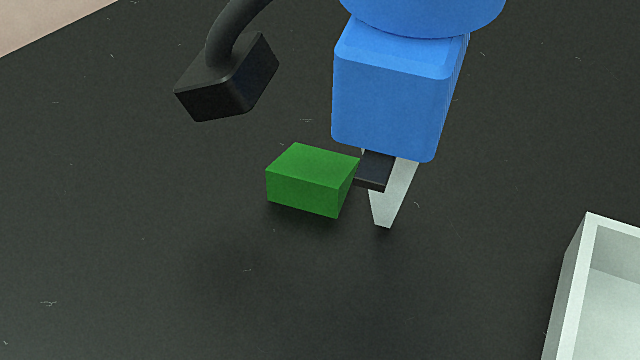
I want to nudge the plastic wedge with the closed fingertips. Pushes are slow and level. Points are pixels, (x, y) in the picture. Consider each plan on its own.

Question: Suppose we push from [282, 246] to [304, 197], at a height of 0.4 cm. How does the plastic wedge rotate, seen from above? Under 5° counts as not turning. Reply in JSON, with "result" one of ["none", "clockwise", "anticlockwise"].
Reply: {"result": "none"}

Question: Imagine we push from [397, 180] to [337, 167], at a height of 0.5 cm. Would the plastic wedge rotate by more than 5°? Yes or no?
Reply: Yes

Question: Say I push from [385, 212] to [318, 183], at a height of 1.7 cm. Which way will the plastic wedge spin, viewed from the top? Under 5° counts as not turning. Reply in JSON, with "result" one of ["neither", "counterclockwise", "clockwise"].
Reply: {"result": "clockwise"}

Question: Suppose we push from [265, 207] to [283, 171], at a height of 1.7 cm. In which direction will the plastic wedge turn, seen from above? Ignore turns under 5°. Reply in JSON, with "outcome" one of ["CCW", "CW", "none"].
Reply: {"outcome": "CW"}

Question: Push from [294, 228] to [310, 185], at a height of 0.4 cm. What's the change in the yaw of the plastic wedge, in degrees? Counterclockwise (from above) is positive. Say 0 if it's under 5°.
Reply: 0

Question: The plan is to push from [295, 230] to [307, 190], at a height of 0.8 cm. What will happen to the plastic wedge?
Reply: It slides along with almost no turn.
